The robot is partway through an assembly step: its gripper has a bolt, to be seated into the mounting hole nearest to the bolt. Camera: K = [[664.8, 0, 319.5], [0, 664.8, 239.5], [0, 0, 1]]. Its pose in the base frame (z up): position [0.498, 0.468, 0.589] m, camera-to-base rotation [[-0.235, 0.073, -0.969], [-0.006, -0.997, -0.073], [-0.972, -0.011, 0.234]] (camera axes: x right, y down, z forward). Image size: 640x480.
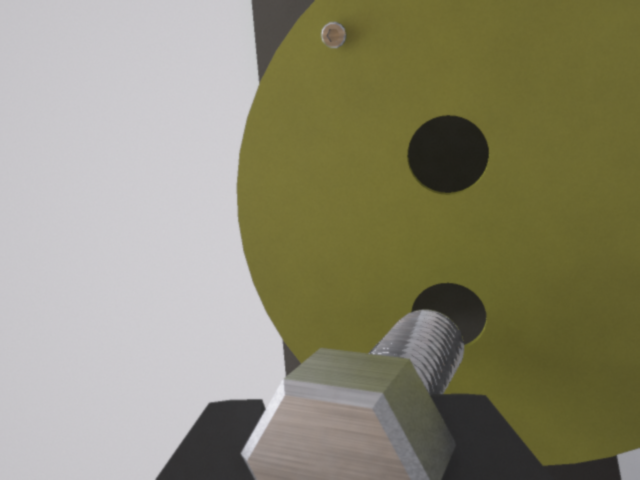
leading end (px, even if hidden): (428, 343)
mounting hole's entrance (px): (448, 317)
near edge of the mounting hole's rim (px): (453, 283)
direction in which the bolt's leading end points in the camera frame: [0.38, -0.17, 0.91]
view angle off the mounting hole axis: 25°
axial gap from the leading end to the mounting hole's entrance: 9 mm
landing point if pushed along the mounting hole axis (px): (431, 325)

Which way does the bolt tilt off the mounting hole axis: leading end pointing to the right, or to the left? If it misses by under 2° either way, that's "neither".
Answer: right

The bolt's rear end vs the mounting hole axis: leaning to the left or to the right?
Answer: left

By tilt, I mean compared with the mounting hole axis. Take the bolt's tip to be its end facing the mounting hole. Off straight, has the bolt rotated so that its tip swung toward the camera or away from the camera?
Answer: Away from the camera

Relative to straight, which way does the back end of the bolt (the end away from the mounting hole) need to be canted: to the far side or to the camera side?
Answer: Far side

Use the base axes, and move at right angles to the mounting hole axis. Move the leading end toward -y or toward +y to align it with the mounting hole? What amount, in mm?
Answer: +y, 2 mm

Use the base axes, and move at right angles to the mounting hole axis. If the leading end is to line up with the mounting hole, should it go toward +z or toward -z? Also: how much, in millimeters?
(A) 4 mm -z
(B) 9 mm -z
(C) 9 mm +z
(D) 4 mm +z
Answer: A

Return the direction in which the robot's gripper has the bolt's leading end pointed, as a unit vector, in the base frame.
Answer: [-0.98, 0.10, -0.15]

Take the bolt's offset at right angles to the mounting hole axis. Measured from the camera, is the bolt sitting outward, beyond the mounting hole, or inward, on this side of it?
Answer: Outward

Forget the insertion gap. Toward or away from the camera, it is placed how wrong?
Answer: Too far away from the camera

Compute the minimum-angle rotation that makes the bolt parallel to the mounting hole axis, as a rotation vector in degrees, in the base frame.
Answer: [2, 9, -9]
